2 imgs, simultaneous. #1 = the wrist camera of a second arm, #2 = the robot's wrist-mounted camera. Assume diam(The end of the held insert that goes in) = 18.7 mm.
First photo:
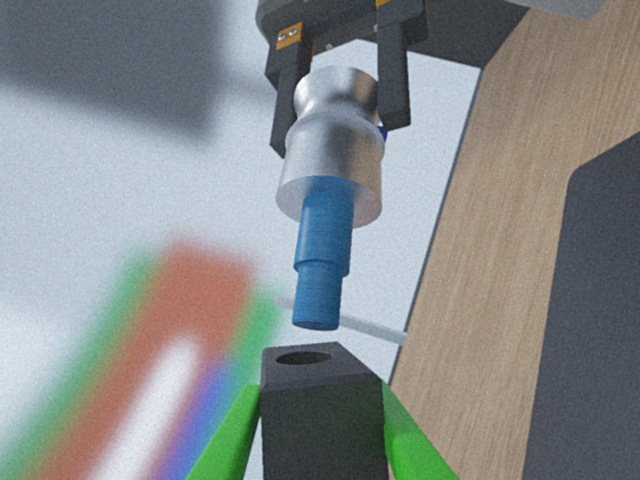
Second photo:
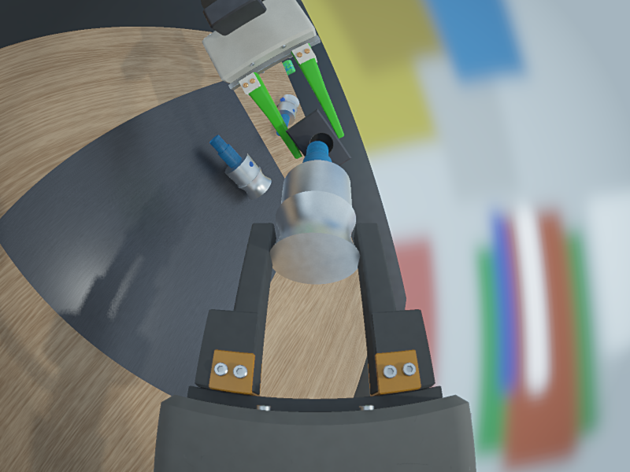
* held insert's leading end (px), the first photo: (314, 326)
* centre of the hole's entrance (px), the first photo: (303, 357)
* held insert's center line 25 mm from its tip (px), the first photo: (321, 266)
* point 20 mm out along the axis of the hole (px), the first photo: (301, 303)
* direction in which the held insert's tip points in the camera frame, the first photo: [-0.11, 0.89, -0.44]
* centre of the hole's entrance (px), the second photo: (321, 144)
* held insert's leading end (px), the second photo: (317, 149)
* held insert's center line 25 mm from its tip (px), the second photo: (317, 165)
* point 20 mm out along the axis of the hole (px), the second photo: (321, 147)
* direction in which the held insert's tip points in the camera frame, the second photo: [0.02, -0.77, 0.64]
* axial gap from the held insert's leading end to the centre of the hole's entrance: 11 mm
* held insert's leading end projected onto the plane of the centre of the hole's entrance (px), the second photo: (317, 148)
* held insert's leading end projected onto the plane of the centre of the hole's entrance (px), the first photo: (316, 355)
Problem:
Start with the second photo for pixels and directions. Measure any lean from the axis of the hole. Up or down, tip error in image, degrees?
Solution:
Up 21°
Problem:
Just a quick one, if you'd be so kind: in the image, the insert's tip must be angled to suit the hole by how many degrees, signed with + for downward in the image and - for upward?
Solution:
+21°
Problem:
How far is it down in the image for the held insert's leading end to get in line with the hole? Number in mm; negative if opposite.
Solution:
-4
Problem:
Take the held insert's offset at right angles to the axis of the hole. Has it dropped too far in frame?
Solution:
Yes
